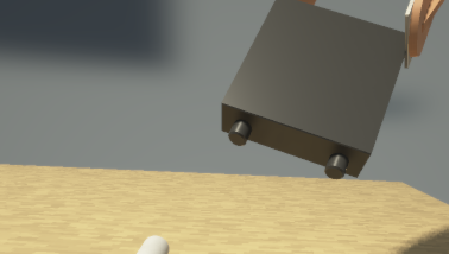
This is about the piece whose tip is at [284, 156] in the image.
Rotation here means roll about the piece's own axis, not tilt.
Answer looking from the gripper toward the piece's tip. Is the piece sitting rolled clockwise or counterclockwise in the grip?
Counterclockwise
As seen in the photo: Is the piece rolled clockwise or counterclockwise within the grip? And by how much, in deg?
Clockwise, 25 degrees
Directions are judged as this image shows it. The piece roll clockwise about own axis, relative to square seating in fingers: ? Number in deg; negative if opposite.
25
